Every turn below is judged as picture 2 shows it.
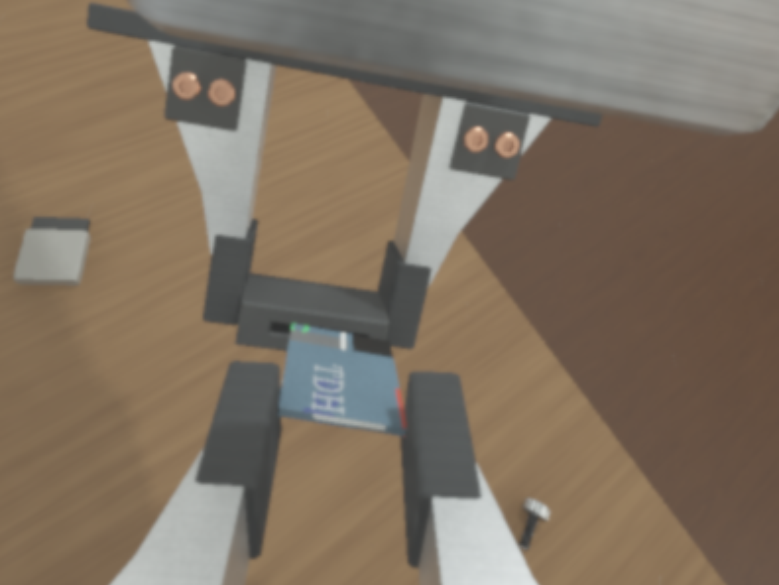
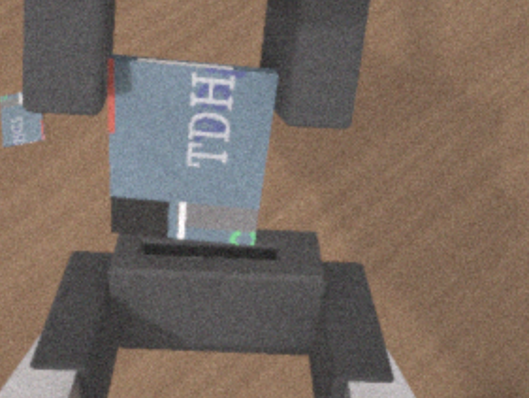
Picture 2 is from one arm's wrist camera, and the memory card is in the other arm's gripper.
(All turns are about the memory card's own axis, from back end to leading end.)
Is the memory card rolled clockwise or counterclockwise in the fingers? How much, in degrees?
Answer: 9° clockwise
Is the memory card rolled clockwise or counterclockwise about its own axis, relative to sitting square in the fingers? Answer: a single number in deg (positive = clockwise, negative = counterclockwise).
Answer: +9
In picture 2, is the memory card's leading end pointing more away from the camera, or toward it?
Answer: away
